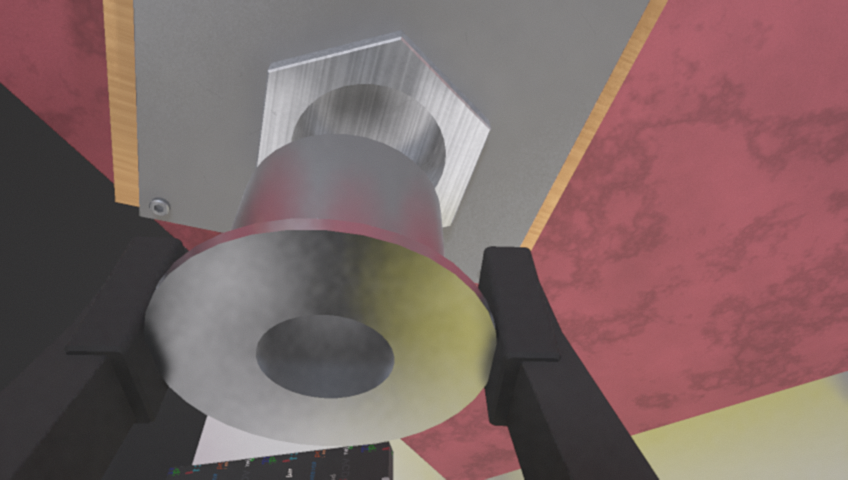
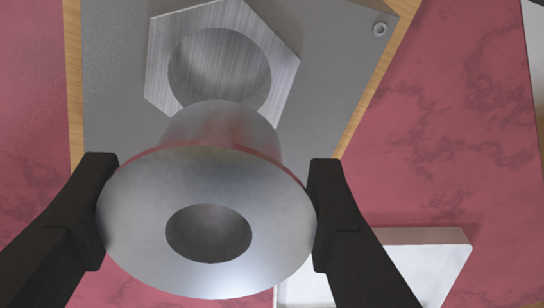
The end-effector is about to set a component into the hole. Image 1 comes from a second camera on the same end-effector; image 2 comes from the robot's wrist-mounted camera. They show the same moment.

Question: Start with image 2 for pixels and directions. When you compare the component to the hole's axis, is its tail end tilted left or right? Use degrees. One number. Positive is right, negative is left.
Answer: 0
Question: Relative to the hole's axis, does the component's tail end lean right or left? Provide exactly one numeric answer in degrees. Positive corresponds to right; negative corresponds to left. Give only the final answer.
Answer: 0
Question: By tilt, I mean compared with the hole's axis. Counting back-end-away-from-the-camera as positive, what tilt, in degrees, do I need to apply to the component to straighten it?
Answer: 2 degrees
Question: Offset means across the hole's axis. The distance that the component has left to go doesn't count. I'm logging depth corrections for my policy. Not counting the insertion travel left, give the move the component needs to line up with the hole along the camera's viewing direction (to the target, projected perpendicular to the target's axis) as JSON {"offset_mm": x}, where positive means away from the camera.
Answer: {"offset_mm": -7.0}
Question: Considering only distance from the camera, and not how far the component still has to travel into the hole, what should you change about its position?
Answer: Move it closer to the camera
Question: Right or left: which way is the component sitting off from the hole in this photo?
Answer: right
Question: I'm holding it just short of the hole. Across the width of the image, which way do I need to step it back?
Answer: To the left.
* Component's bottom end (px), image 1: (343, 219)
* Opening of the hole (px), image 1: (369, 157)
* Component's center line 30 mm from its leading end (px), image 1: (327, 351)
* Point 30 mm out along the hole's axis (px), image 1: (362, 234)
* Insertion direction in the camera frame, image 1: [-0.03, -0.63, 0.77]
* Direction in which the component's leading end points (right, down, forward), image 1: [-0.03, -0.66, 0.75]
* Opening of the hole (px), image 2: (220, 79)
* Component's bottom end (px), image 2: (221, 154)
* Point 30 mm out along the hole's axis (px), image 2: (211, 123)
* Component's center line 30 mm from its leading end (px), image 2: (209, 230)
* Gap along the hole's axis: 34.9 mm
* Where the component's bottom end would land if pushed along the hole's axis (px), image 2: (228, 98)
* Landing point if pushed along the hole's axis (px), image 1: (356, 128)
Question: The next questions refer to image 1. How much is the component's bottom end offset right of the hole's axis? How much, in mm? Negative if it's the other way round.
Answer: -3.8
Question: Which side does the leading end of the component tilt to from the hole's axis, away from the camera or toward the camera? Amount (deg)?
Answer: Toward, 2°
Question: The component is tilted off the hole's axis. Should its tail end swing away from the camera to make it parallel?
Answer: No
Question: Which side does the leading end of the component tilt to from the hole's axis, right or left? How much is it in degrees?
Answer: 0°
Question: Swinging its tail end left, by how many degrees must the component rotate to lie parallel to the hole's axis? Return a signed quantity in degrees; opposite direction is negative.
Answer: 0
